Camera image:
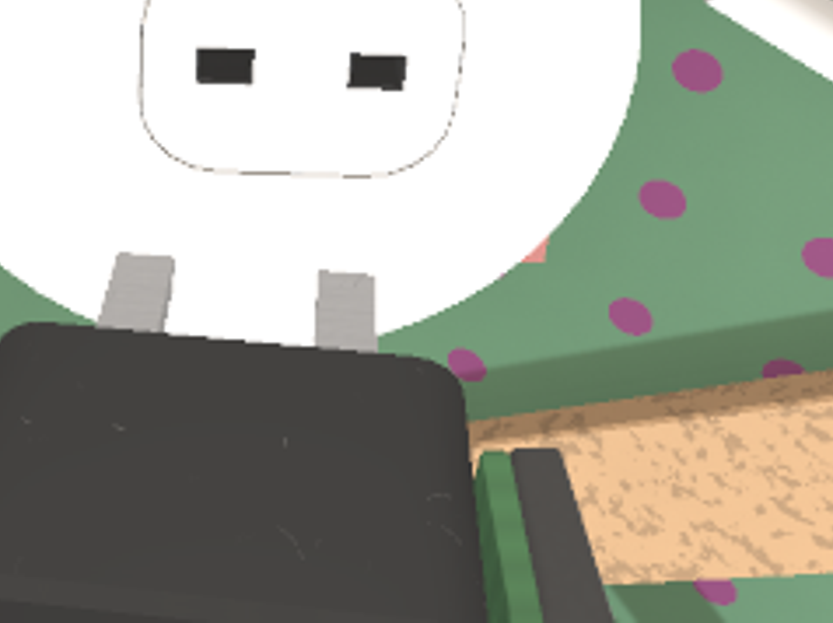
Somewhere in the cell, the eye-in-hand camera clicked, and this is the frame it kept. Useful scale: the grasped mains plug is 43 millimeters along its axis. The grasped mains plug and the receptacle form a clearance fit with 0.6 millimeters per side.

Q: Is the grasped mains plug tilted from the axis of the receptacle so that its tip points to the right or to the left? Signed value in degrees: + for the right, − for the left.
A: +6.3
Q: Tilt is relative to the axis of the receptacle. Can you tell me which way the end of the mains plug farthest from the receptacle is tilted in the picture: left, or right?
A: Left
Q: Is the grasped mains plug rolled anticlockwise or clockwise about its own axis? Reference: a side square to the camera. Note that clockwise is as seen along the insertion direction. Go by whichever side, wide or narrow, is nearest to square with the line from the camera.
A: anticlockwise
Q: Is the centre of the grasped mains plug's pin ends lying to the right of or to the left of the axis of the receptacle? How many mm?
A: 8 mm left
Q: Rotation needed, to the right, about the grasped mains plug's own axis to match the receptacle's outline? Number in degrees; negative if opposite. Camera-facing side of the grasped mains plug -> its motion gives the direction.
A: +1.7
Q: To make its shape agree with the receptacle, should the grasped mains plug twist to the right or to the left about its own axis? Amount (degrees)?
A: 1.7° right
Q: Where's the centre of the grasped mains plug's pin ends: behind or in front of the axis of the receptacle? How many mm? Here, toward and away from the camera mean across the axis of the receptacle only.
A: 1 mm in front
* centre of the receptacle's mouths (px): (301, 69)
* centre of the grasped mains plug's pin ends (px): (245, 274)
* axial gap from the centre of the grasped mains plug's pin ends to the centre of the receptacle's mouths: 39 mm
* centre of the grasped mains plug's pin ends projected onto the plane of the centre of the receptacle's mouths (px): (242, 69)
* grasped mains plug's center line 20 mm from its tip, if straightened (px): (248, 437)
